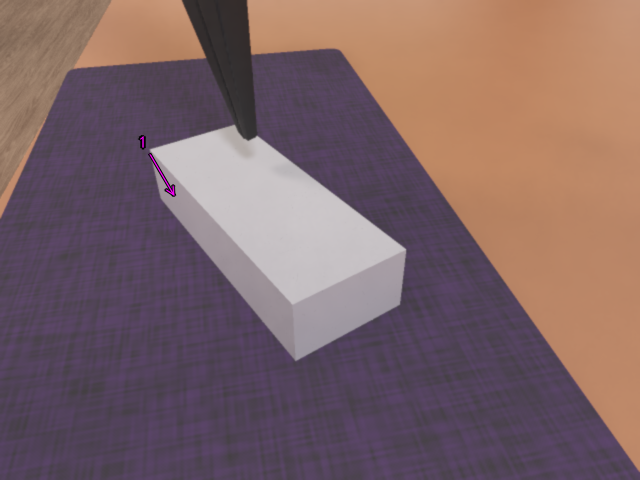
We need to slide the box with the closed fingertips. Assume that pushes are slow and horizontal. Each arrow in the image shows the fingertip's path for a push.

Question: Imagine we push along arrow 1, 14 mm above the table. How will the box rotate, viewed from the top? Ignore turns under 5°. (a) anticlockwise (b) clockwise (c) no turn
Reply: a

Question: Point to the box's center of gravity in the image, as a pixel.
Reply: (262, 219)
